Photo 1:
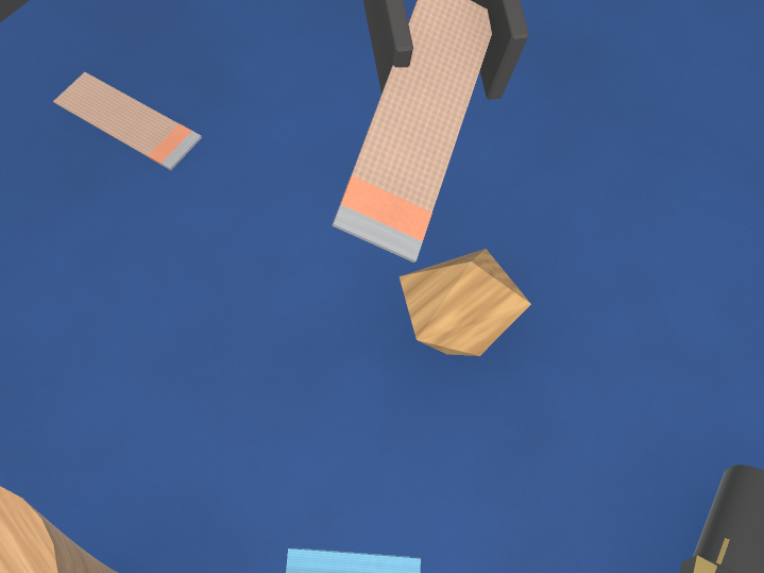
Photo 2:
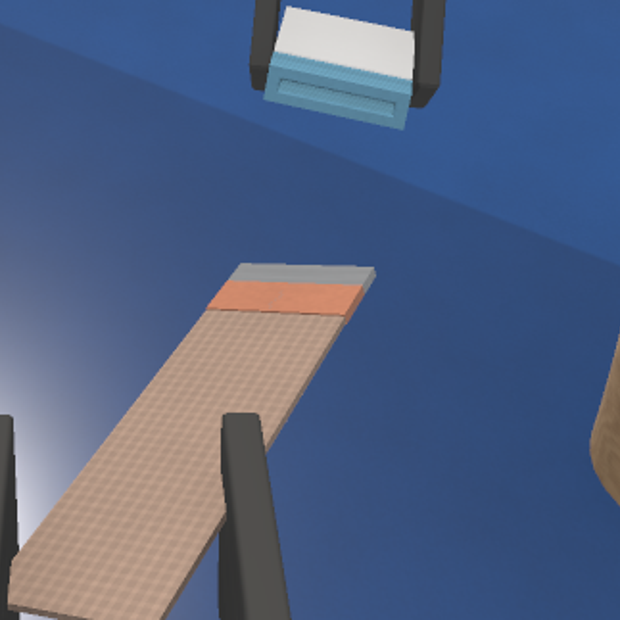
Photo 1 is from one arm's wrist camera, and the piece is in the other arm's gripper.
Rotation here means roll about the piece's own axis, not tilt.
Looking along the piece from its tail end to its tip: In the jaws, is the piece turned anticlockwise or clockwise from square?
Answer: anticlockwise
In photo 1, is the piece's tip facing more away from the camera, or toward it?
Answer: toward
